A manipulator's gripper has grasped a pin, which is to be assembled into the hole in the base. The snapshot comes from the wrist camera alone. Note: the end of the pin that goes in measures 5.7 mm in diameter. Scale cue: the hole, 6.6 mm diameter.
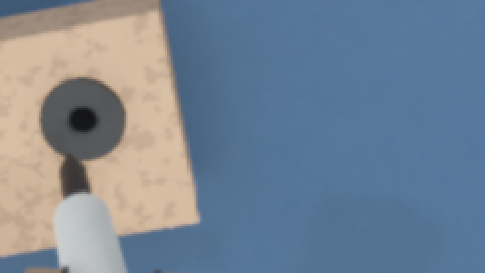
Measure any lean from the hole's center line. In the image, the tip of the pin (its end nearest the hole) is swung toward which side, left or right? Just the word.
left
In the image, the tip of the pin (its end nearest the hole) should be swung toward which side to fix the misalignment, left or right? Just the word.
right
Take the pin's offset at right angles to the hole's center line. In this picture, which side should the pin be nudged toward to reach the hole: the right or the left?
It should be nudged toward the right.
